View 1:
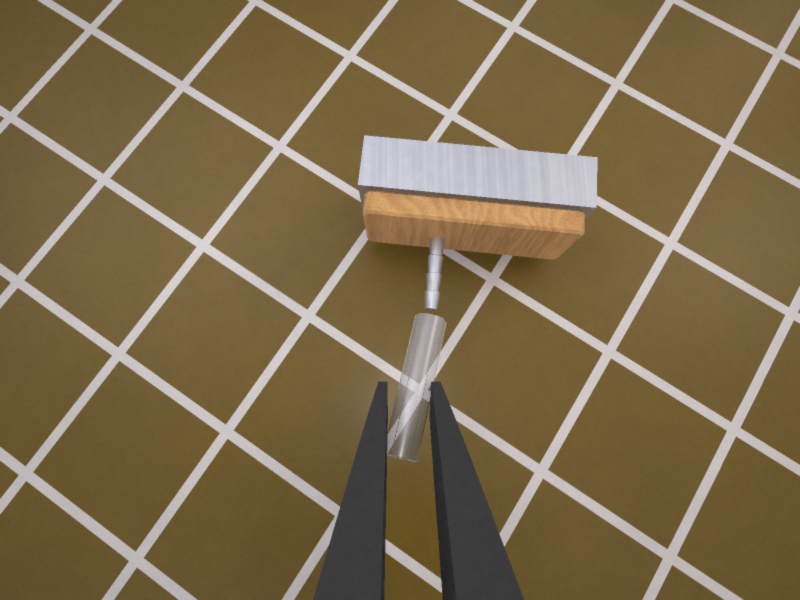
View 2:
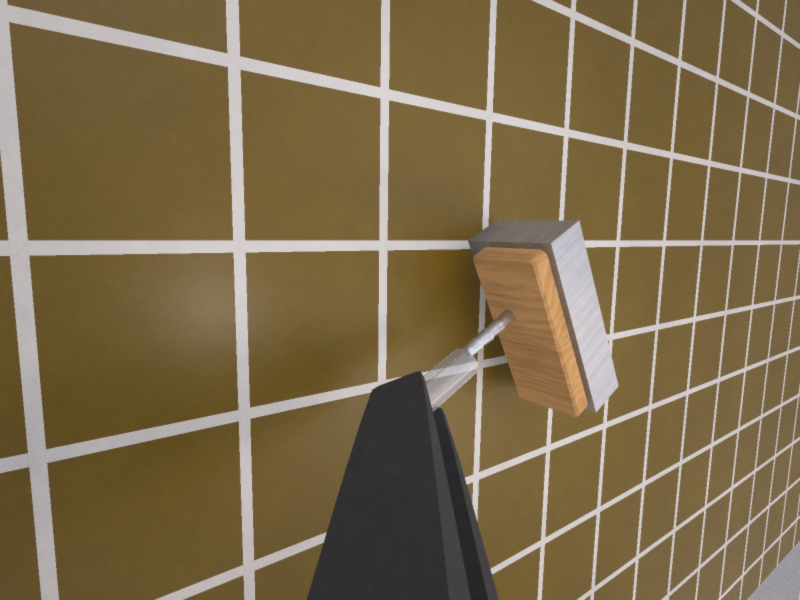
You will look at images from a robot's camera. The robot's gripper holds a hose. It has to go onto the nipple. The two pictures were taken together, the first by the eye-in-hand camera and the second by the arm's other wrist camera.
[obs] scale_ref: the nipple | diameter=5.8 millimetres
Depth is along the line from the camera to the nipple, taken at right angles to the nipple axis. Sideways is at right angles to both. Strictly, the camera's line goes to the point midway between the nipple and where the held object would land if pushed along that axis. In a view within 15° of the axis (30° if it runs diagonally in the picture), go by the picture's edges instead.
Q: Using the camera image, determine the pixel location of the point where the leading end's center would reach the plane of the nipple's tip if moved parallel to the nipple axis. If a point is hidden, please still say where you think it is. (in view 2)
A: (472, 355)

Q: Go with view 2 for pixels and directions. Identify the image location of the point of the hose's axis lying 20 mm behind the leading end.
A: (432, 390)

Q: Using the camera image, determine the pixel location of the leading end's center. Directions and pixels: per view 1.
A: (430, 318)

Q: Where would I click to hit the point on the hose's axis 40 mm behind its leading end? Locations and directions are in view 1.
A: (405, 432)

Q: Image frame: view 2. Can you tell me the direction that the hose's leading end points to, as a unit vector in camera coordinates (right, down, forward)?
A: [0.67, -0.42, 0.62]

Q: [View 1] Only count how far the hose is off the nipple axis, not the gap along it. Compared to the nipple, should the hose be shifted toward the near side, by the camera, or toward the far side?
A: Toward the far side, 3.2 mm.

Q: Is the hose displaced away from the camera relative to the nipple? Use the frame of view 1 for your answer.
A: No

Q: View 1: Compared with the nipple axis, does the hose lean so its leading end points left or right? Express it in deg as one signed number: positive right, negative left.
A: 6.9

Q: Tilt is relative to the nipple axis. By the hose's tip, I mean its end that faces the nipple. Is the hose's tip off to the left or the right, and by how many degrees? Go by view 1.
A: The right, 6.9°

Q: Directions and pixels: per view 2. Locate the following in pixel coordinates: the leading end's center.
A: (465, 361)

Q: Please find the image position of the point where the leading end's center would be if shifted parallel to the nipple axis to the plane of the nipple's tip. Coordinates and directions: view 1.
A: (431, 307)

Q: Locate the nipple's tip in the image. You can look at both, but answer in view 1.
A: (430, 309)

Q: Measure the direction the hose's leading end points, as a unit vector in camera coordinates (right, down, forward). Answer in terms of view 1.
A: [0.23, -0.91, 0.35]

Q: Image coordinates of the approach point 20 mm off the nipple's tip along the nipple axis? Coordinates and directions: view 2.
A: (430, 384)

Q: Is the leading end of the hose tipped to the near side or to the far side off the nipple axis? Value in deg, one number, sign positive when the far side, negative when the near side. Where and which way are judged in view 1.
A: 8.9

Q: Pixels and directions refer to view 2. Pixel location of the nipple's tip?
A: (466, 353)
